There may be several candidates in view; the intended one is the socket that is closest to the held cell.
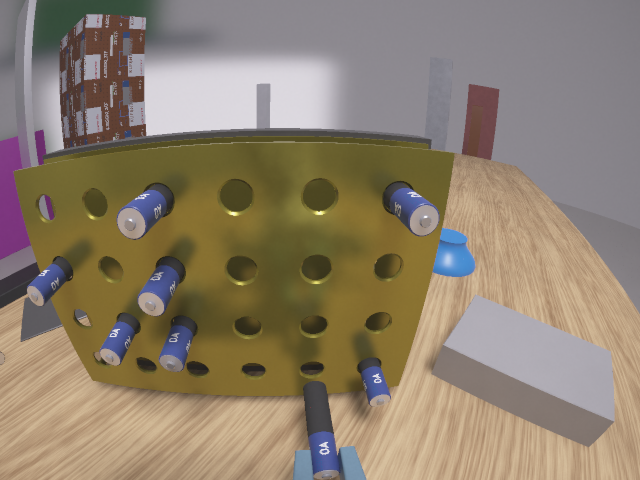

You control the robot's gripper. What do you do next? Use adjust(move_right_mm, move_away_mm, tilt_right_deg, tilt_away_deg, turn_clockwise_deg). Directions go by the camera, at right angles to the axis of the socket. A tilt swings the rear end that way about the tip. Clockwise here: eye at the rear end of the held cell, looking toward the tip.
adjust(0.0, 0.4, 0, 0, 0)
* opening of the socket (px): (312, 370)
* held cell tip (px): (314, 387)
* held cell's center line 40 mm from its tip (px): (325, 465)
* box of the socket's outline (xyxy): [300, 362, 324, 377]
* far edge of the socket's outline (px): (313, 377)
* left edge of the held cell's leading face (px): (303, 388)
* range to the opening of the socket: 15.0 cm
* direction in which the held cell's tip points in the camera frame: [-0.10, -0.43, 0.90]
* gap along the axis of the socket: 11 mm
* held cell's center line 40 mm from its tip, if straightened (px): (324, 465)
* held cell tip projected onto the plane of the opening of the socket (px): (312, 369)
